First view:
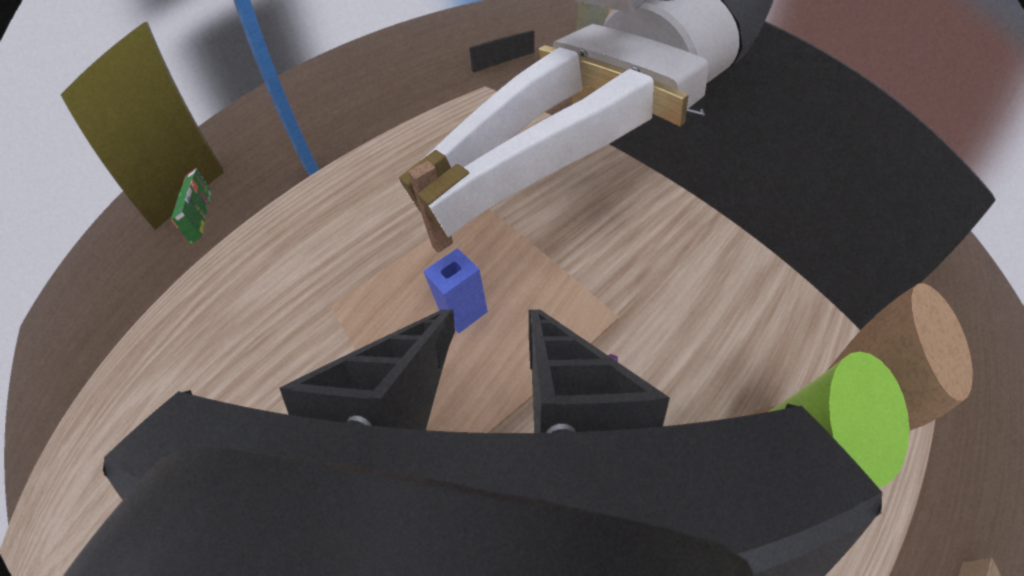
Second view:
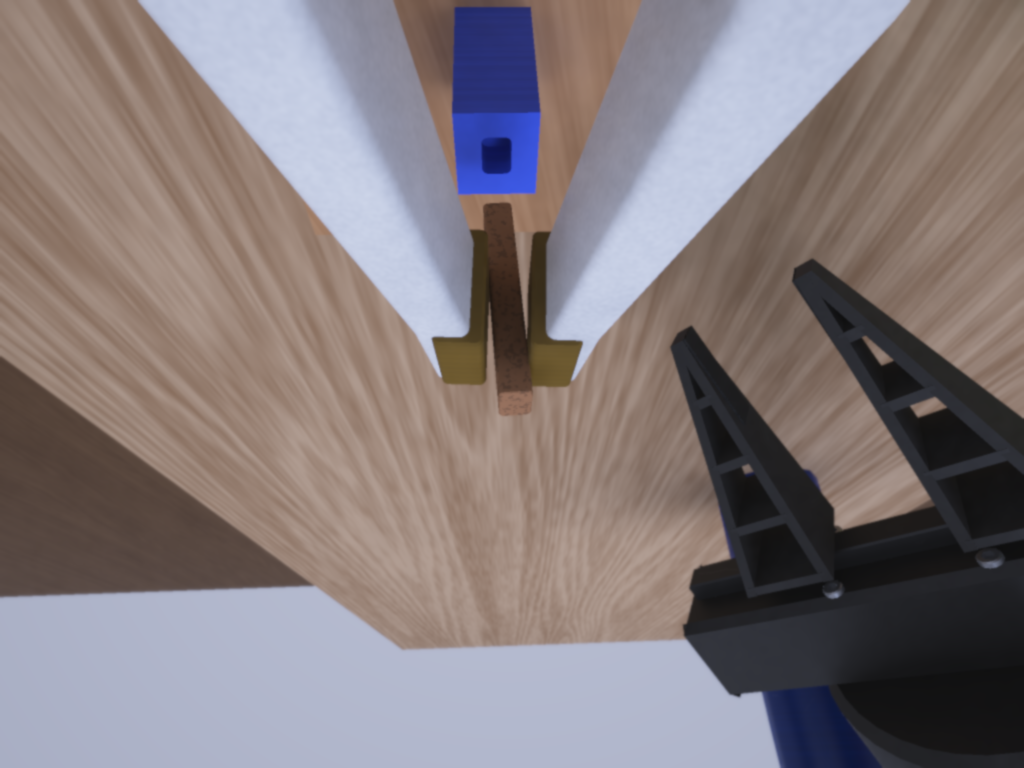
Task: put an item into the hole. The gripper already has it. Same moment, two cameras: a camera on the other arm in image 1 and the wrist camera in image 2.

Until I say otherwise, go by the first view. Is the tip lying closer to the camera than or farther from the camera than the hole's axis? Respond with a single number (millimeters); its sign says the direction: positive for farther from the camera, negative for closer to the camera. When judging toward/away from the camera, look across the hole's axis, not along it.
0.2
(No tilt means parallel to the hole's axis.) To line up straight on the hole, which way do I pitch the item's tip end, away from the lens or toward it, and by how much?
Toward the lens, 3°
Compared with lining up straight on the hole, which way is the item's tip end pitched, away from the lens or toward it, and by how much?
Away from the lens, 3°
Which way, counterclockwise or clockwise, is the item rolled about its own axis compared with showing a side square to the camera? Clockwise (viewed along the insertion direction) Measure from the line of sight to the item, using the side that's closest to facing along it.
counterclockwise
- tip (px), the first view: [442, 244]
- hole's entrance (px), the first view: [450, 270]
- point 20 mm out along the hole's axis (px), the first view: [443, 245]
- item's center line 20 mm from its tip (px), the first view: [434, 216]
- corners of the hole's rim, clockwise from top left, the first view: [439, 271], [454, 260], [462, 268], [446, 279]
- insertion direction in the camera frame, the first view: [0.02, 0.53, 0.85]
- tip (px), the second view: [497, 218]
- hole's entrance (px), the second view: [496, 156]
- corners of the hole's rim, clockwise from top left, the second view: [481, 137], [512, 137], [511, 173], [482, 174]
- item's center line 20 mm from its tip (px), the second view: [504, 288]
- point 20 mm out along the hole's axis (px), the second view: [498, 215]
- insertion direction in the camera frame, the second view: [-0.03, -0.86, 0.50]
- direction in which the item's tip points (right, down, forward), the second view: [-0.08, -0.87, 0.48]
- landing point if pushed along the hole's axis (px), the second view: [495, 157]
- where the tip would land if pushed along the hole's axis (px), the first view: [450, 269]
